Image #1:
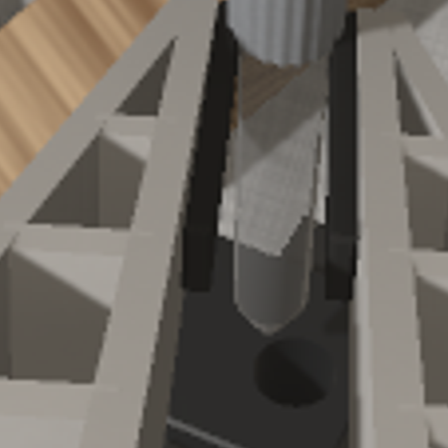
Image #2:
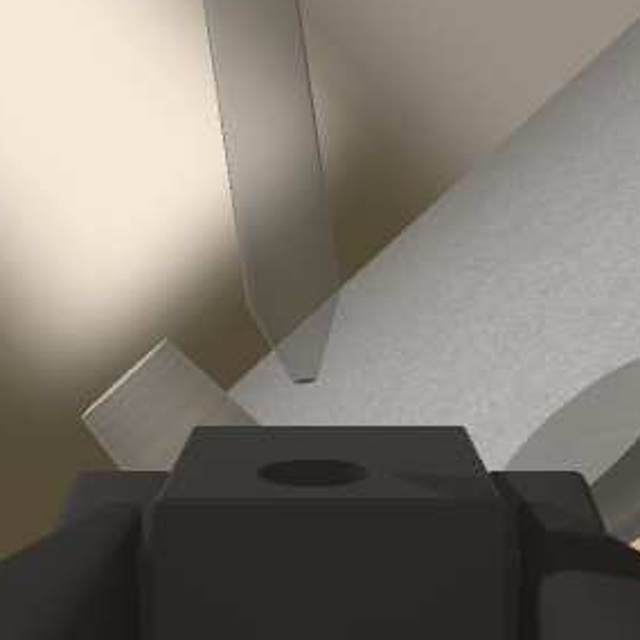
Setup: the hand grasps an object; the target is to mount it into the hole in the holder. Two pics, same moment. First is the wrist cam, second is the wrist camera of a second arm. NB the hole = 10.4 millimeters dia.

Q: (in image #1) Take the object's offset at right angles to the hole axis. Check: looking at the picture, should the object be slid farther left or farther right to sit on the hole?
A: Farther right
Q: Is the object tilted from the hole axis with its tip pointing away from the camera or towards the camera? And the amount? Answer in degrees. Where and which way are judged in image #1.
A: Away, 8°
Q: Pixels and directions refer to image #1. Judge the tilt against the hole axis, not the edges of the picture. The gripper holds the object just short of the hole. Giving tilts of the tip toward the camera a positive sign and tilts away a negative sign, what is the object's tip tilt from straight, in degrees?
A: -8°
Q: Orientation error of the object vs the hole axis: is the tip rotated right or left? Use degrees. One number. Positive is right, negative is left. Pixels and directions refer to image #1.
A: 0
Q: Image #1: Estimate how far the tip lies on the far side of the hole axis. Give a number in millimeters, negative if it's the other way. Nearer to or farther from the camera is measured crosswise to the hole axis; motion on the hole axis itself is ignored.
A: +1
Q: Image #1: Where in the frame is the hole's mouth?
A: (294, 371)
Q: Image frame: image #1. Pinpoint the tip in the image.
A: (268, 326)
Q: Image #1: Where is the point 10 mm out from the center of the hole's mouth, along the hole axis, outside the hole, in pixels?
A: (299, 320)
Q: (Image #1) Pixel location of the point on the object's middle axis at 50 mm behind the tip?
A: (284, 60)
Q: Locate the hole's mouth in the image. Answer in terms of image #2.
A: (313, 472)
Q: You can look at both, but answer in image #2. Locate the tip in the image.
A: (305, 381)
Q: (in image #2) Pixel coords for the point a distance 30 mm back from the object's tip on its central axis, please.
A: (259, 61)
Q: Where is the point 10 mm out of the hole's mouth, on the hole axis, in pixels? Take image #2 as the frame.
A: (313, 362)
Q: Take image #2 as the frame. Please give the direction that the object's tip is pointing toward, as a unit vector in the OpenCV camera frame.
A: [0.14, 0.99, 0.07]
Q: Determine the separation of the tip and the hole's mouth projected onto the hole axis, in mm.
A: 8 mm
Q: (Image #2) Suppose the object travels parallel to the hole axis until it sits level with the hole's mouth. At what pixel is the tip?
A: (305, 463)
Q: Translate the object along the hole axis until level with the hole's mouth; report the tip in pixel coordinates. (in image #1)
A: (265, 365)
